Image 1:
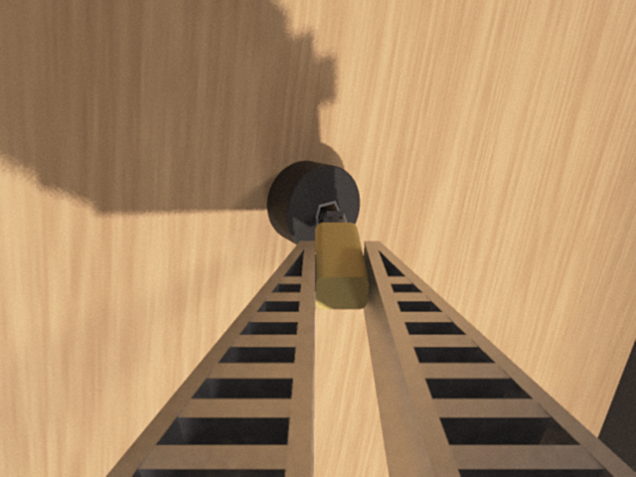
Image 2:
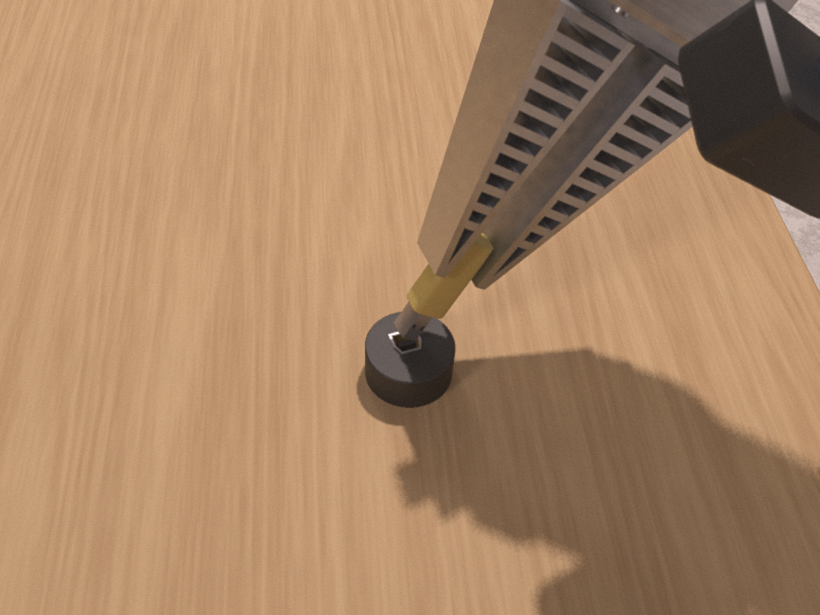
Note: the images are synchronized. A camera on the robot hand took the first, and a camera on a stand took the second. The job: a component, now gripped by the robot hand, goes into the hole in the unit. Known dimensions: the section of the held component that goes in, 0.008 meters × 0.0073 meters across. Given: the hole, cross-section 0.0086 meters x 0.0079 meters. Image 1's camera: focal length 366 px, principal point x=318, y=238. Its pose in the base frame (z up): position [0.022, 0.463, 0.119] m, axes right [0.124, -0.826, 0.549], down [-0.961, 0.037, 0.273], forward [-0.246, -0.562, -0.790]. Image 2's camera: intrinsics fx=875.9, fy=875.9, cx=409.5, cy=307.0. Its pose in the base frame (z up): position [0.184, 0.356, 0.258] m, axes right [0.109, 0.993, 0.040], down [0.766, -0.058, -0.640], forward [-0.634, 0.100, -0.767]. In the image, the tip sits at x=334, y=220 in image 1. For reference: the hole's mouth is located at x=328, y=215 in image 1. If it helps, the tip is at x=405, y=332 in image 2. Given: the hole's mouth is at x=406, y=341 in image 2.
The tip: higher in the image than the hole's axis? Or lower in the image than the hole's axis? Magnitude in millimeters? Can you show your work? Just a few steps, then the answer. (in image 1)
Tip at x=334, y=220, hole at x=328, y=215
Gap along the axis ≈ 3.8 mm
Pushed straight in, it lands at x=328, y=218
Its miss has a component of 2.1 px down in the image
Scale that way ≈ 2.79 px/mm
Offset = 2.1 / 2.79 = 0.8 mm
Answer: lower, 0.8 mm
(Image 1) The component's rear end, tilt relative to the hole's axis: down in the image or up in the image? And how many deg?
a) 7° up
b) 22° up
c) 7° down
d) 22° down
d
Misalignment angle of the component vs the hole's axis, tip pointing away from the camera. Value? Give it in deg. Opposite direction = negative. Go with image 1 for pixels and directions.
27
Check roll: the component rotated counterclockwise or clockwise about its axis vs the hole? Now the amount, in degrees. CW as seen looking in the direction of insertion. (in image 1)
clockwise, 3°
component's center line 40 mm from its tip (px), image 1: x=341, y=285
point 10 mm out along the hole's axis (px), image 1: x=345, y=222
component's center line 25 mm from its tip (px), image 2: x=444, y=278
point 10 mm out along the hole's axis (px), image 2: x=407, y=323
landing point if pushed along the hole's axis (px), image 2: x=405, y=339
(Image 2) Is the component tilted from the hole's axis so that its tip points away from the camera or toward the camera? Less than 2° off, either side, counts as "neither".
toward
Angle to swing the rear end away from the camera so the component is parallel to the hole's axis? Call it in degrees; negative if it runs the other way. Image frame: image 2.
-20
